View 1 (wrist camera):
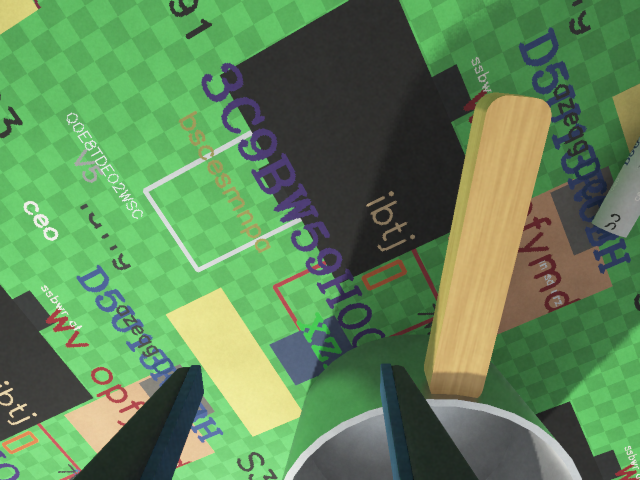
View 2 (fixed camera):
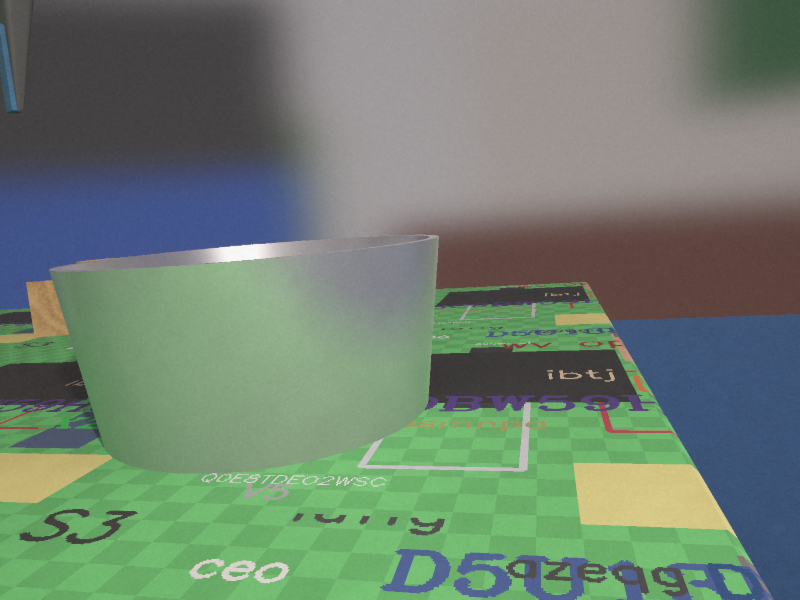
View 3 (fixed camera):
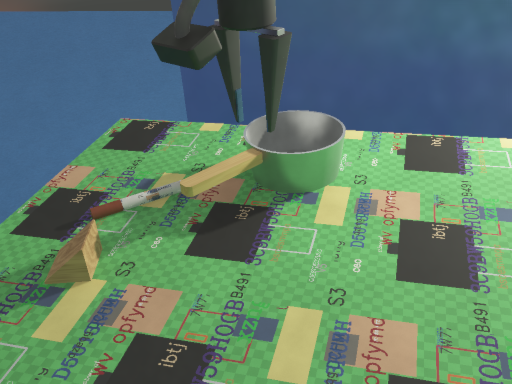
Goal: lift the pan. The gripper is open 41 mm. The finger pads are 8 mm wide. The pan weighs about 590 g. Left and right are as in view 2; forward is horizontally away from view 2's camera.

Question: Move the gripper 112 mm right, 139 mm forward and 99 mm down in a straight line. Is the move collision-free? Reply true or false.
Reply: true
